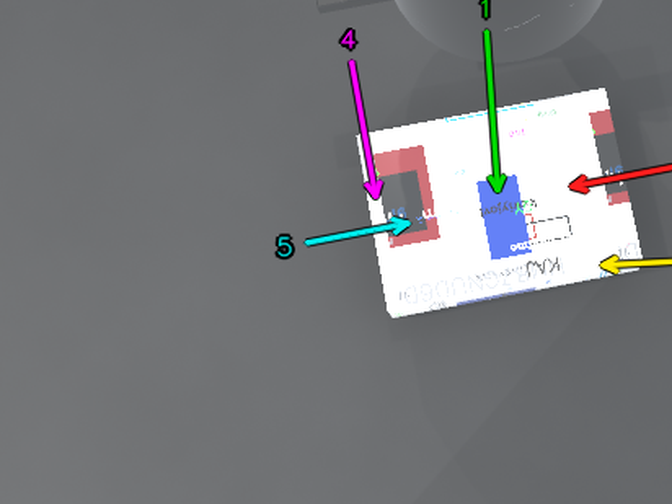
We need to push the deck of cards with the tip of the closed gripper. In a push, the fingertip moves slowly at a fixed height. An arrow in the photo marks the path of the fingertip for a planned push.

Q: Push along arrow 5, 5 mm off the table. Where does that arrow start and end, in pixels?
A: From (307, 242) to (407, 223)

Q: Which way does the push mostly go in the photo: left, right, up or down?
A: right

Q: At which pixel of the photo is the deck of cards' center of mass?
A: (498, 203)

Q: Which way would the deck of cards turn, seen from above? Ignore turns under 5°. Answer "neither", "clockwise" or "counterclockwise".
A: neither
